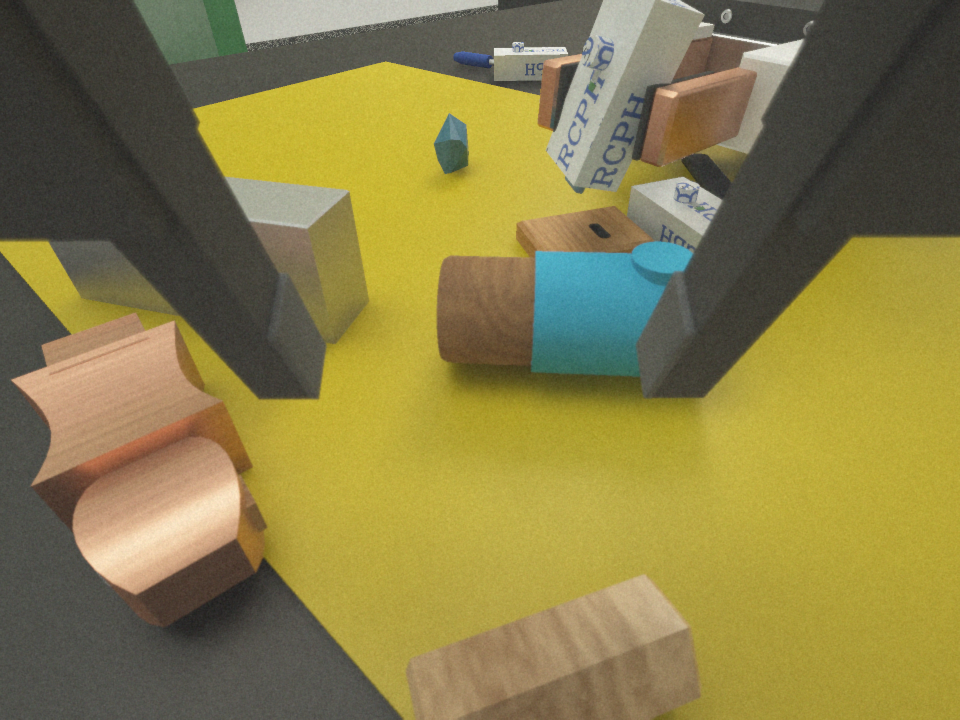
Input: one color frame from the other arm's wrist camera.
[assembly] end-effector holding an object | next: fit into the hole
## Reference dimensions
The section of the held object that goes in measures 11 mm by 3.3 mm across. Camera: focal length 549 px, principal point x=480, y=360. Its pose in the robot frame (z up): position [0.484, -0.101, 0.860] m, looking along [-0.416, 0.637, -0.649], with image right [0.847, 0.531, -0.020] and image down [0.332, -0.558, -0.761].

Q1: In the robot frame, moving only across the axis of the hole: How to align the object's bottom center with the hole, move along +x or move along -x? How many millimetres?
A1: 7.7 mm +x
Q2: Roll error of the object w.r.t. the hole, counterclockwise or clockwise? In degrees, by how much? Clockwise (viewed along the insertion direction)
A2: 1° counterclockwise
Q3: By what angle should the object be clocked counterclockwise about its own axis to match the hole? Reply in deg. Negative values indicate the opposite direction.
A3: -1
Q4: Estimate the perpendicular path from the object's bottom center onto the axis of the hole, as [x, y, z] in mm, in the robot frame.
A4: [7.7, 10.7, 0.0]
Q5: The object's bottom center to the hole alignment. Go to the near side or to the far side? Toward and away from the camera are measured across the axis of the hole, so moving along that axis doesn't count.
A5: Far side
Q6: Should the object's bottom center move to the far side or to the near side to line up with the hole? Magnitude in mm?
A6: 7.3 mm to the far side
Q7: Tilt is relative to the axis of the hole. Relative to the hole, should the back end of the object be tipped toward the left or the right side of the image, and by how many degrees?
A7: Toward the left side, 18 degrees
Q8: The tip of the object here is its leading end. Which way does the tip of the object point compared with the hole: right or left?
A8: Left
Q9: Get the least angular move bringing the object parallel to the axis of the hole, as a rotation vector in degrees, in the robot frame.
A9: [7, -17, 0]
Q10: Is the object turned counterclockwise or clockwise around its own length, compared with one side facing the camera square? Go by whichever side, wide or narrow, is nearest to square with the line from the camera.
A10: Counterclockwise
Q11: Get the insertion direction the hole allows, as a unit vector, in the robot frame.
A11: [0.00, 0.00, -1.00]
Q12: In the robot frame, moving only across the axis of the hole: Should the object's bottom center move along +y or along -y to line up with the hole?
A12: +y
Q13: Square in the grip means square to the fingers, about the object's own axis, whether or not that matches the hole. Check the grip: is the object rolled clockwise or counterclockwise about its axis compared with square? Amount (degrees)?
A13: 24° clockwise
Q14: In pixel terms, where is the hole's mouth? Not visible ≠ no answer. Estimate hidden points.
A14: x=599, y=230
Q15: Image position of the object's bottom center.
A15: x=573, y=185
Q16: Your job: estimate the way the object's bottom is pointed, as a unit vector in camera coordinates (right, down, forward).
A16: [-0.29, 0.70, 0.66]
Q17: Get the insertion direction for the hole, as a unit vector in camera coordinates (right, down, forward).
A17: [0.02, 0.76, 0.65]
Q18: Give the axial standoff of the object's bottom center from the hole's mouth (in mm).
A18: 19.9
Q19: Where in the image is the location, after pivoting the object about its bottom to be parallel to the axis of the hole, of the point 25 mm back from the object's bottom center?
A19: x=580, y=110
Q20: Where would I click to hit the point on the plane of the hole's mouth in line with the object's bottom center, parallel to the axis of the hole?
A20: x=568, y=237
